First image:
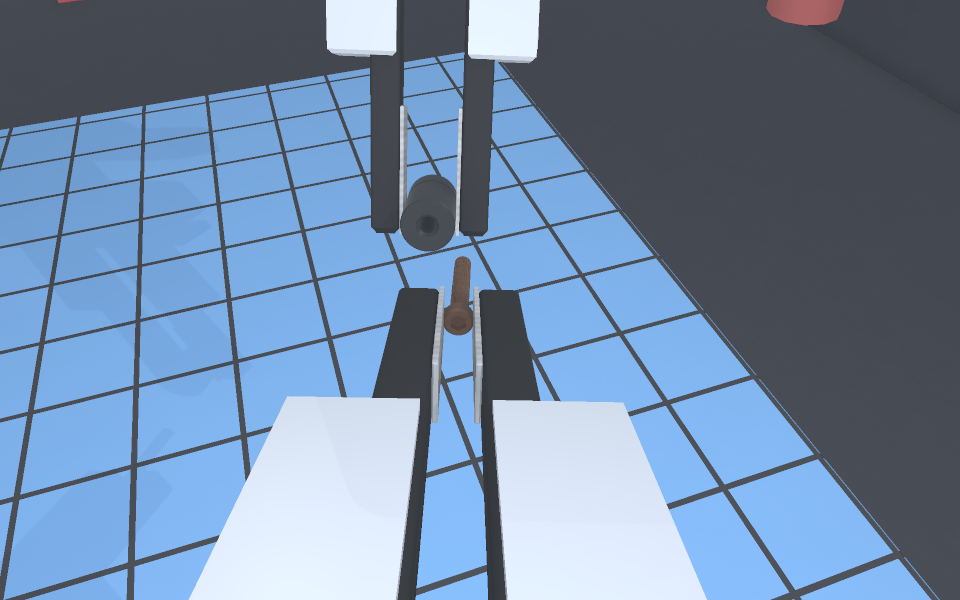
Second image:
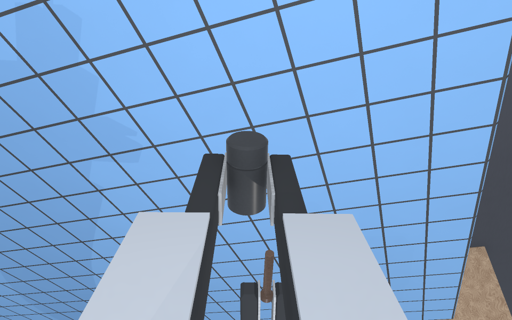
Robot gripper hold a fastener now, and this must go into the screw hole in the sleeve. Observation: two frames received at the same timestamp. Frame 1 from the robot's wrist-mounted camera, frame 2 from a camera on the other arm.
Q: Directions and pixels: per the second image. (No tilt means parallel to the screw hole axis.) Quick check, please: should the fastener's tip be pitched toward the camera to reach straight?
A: No
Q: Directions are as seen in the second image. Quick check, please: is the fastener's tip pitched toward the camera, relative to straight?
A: Yes
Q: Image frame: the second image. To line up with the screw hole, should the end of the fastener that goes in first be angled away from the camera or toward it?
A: away
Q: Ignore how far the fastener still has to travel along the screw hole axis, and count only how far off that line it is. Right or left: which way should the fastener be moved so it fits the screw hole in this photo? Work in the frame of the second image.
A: left
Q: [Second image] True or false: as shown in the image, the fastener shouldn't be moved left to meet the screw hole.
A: False
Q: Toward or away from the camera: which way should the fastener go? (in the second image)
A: Toward the camera
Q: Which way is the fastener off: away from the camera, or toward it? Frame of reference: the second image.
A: away
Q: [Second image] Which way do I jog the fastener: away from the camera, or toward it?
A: toward
